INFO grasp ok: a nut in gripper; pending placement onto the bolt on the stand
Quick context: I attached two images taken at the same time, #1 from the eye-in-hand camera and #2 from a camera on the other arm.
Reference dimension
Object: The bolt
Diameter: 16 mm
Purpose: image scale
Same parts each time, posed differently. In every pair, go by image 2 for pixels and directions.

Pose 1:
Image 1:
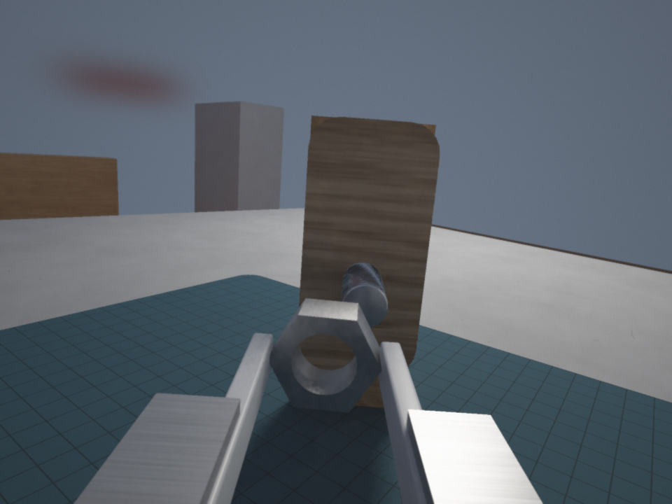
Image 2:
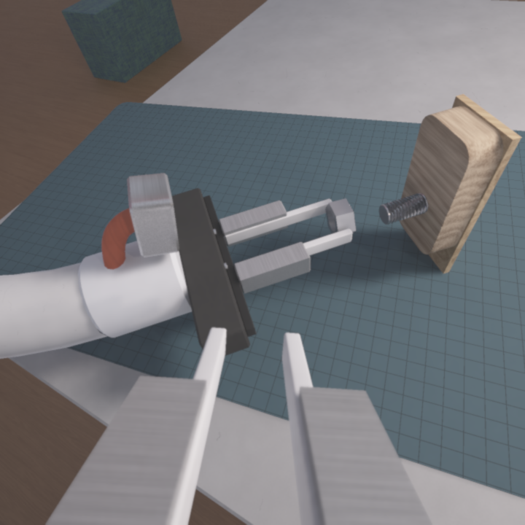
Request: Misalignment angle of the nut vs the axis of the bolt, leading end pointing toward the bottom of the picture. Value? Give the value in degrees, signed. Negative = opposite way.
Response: 2.3

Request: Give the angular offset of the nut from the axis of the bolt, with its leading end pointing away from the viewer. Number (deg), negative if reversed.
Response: -1.8

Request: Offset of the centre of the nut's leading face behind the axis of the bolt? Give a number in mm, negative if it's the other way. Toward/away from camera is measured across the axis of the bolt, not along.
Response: 9.9

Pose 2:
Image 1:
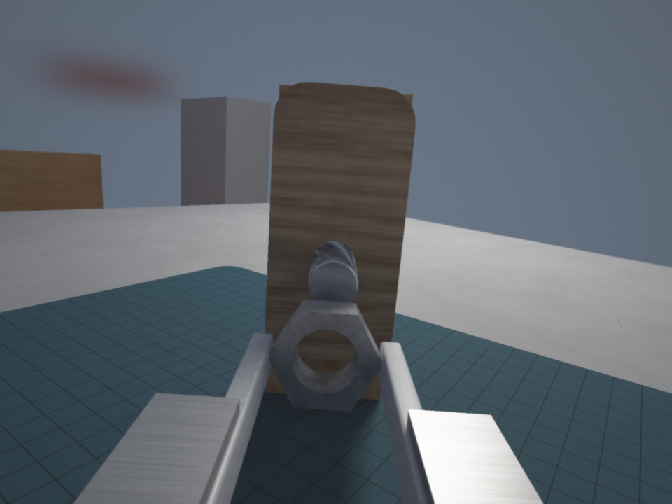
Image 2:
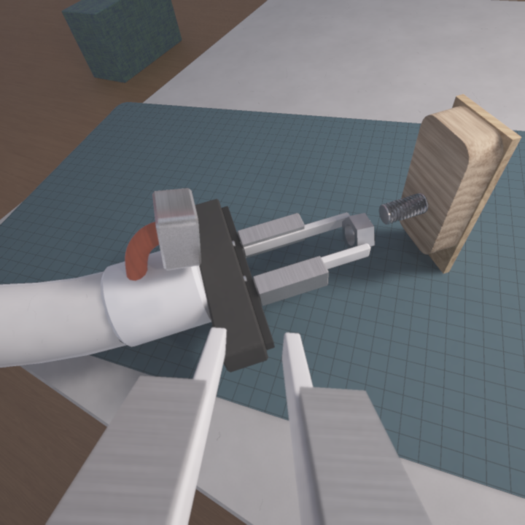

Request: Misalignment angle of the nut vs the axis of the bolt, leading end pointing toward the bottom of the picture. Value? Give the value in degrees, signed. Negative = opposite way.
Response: 4.5

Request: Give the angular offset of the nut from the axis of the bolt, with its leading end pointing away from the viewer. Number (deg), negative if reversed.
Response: 4.7

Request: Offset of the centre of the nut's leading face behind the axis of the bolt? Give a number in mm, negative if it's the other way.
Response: 11.7

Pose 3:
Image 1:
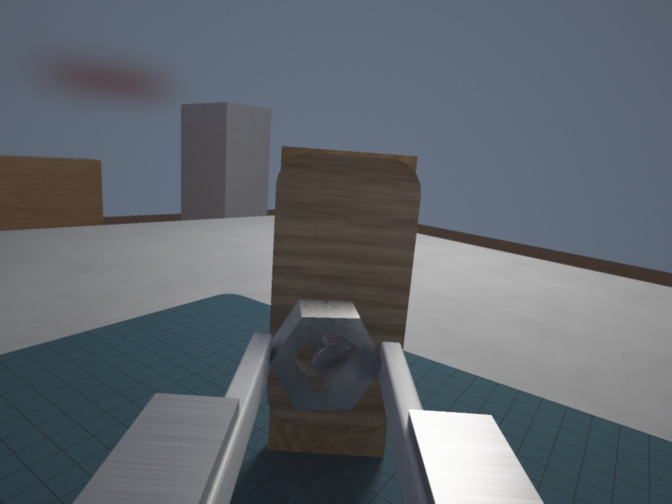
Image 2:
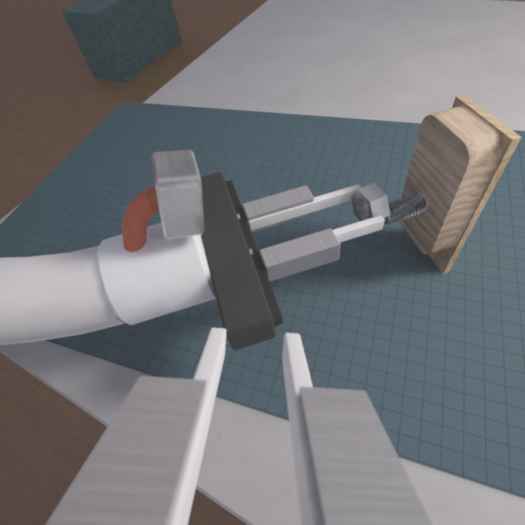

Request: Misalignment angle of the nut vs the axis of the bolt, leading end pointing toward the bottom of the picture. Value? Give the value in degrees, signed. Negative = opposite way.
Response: -5.4

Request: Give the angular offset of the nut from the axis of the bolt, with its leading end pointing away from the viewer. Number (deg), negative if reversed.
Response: 5.2

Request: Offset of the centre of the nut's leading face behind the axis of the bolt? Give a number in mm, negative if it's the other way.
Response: -4.3
